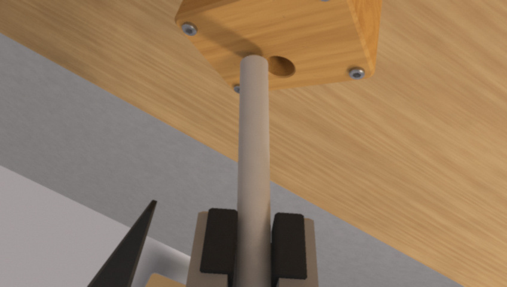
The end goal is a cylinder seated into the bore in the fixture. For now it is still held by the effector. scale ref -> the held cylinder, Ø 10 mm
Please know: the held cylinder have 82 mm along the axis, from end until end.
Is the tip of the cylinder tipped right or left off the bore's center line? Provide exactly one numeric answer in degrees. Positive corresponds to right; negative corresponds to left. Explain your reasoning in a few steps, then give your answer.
Tip at (254, 60)
50 mm back along its center line: (253, 196)
If it were straight, that would be at (215, 189)
The difference has a component of 39.1 px right
At about 3.33 px/mm, that's 39.1 / 3.33 = 11.7 mm
Its back end leans asin(11.7 / 50) = 14° that way, so its tip points left
Answer: -14
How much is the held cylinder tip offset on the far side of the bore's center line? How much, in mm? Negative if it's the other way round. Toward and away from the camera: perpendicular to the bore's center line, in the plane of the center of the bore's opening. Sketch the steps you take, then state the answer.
Tip at (254, 60), bore at (278, 67)
Gap along the axis ≈ 2.4 mm
Pushed straight in, it lands at (255, 54)
Its miss has a component of 5.9 px toward the camera
Scale that way ≈ 1.75 px/mm
Offset = 5.9 / 1.75 = 3.4 mm
Answer: -3.4
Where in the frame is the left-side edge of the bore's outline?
(264, 63)
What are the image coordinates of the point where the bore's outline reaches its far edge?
(275, 76)
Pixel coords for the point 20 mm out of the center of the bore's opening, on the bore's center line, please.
(267, 112)
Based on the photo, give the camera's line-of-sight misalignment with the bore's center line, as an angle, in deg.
52°
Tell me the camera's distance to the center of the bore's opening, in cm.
13.0 cm
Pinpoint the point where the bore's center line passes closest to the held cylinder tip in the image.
(277, 72)
